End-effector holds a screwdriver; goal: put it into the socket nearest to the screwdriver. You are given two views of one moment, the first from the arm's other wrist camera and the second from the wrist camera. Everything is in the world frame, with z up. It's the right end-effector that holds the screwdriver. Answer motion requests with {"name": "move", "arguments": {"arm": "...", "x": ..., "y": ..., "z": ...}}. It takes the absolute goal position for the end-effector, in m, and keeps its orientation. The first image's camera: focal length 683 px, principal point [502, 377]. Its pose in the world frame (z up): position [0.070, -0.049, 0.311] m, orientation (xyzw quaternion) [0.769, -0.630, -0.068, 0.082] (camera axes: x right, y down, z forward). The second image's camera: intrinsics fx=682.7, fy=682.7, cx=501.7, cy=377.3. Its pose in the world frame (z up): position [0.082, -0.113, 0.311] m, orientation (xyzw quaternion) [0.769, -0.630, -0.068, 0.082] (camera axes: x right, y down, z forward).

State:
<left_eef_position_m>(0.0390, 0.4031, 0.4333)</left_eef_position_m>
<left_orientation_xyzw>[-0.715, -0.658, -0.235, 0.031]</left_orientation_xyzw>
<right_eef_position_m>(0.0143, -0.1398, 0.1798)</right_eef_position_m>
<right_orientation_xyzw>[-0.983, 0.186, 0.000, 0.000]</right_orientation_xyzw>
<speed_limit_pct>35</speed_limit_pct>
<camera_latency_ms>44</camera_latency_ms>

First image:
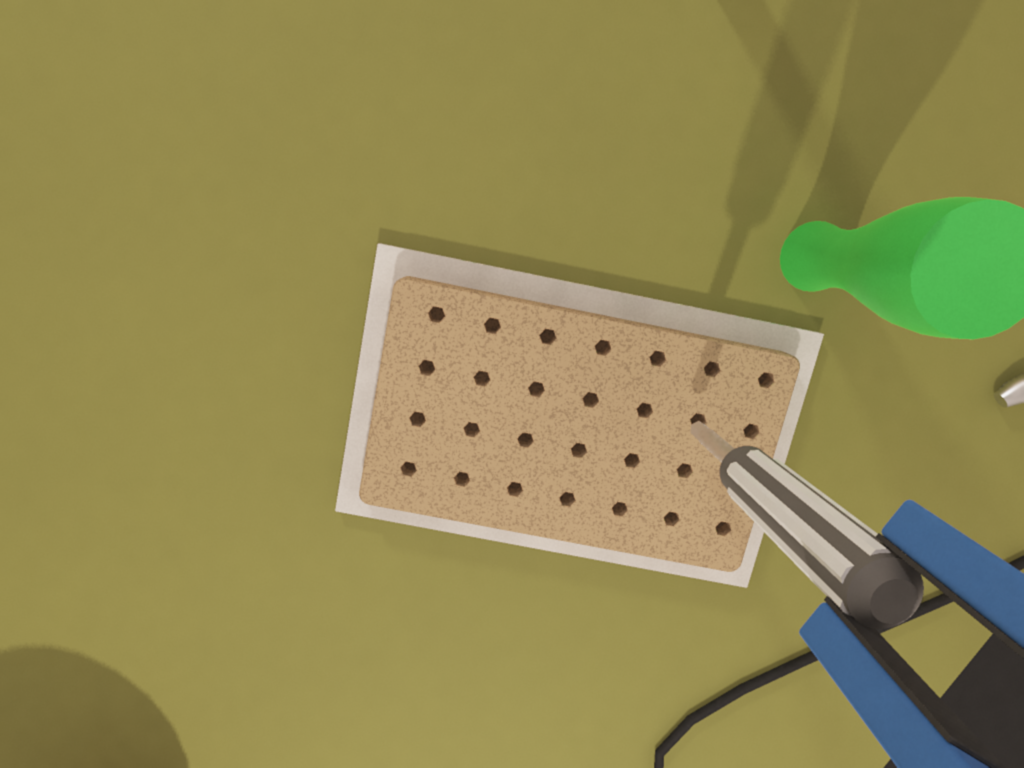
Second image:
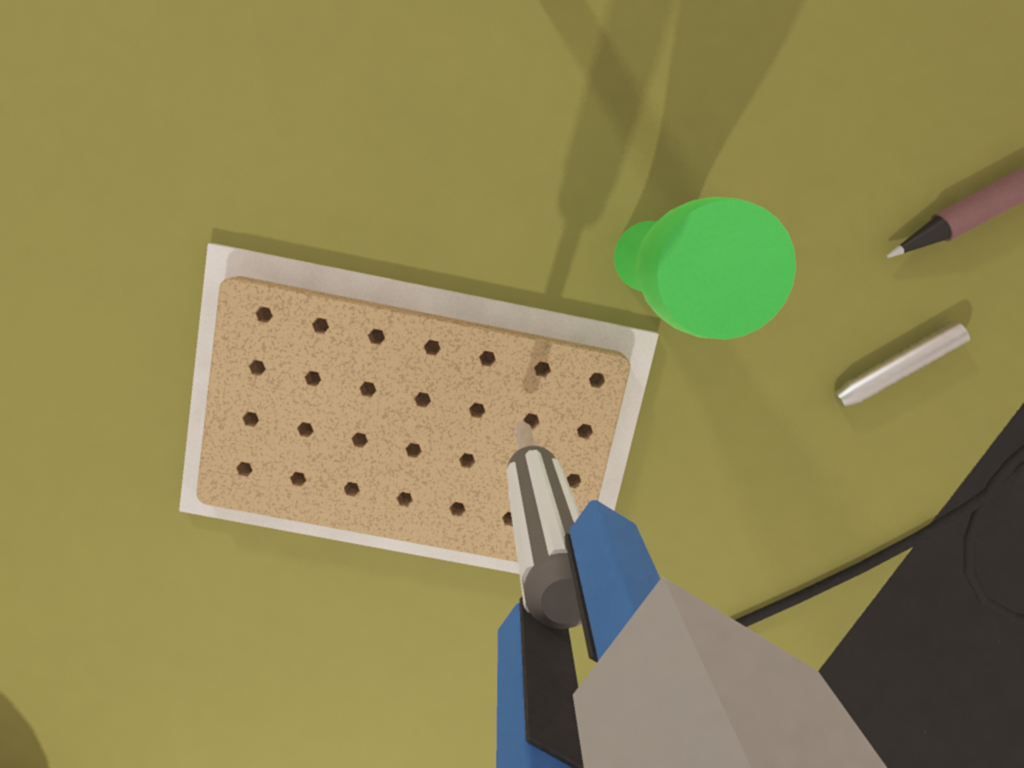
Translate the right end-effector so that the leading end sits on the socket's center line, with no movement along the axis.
{"name": "move", "arguments": {"arm": "right", "x": 0.0145, "y": -0.1437, "z": 0.1798}}

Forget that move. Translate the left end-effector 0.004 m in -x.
{"name": "move", "arguments": {"arm": "left", "x": 0.0350, "y": 0.4031, "z": 0.4333}}

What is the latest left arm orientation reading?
[-0.715, -0.658, -0.235, 0.031]
